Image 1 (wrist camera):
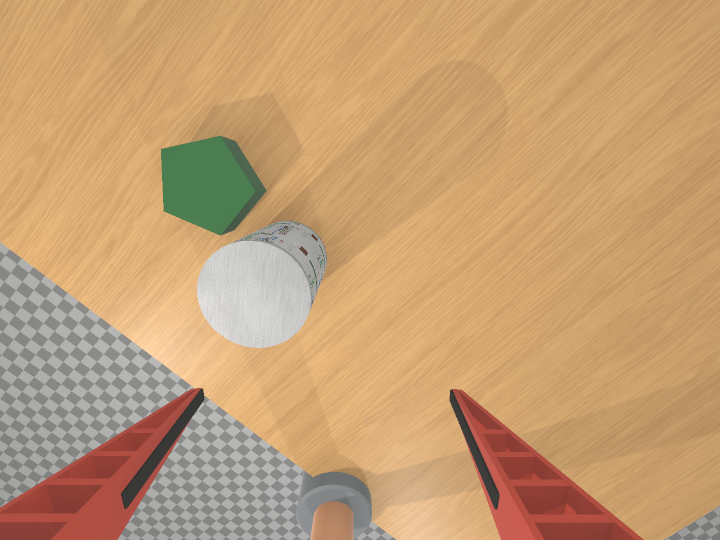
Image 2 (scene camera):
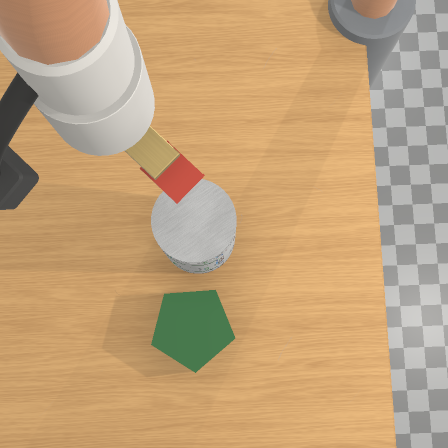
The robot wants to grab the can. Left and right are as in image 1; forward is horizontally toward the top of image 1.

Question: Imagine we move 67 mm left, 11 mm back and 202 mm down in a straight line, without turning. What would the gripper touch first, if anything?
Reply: The can
